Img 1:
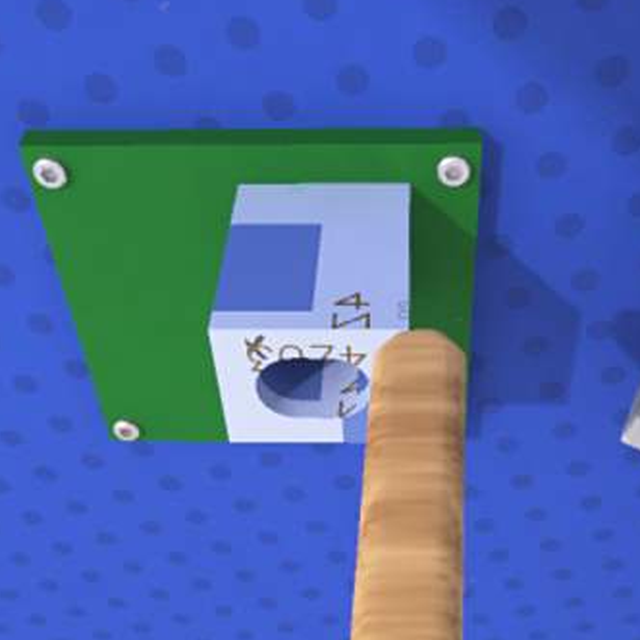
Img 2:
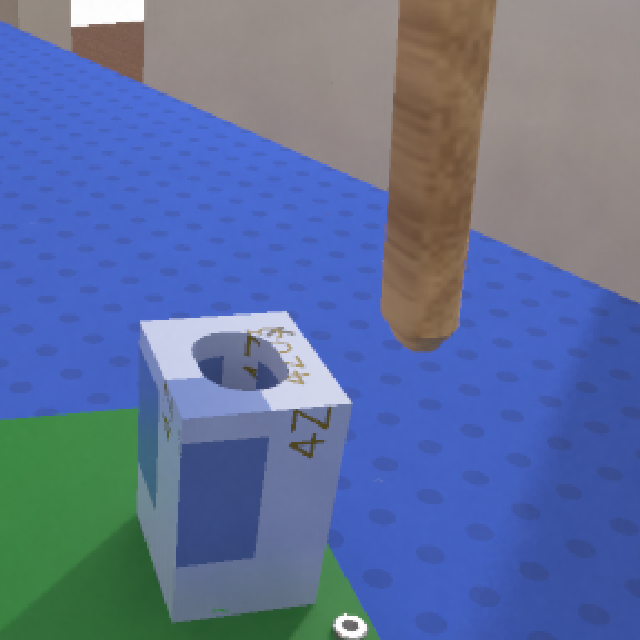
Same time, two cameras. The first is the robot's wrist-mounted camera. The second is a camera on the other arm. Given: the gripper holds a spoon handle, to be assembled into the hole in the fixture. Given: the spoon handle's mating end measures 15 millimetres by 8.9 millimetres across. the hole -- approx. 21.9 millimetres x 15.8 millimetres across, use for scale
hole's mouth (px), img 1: (313, 389)
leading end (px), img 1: (419, 341)
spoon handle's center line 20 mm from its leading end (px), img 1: (415, 439)
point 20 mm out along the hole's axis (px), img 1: (305, 467)
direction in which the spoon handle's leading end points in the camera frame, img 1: [0.06, -0.82, 0.57]
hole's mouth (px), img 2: (239, 359)
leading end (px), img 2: (416, 339)
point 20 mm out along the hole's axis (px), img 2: (249, 251)
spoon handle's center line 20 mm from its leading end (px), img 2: (427, 215)
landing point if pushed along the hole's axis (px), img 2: (401, 406)
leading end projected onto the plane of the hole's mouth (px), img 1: (419, 293)

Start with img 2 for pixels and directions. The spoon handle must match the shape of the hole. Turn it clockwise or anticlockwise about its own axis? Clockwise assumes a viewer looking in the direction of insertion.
clockwise

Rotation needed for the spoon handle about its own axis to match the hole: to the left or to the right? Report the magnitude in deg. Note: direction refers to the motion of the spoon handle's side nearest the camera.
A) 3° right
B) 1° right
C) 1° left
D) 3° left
D

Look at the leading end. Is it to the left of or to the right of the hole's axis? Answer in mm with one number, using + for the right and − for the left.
28.9

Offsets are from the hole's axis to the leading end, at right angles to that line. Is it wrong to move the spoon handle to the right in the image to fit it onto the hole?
Yes

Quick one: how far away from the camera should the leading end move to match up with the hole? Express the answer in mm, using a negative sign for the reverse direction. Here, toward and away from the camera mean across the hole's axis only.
8.8

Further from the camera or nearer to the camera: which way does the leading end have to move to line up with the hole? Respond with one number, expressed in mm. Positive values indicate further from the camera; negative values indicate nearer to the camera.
8.8

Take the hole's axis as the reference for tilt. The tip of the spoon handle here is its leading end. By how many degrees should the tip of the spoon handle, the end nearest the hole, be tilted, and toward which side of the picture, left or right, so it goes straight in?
7° to the left

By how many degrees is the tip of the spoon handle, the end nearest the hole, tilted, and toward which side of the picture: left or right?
7° to the right
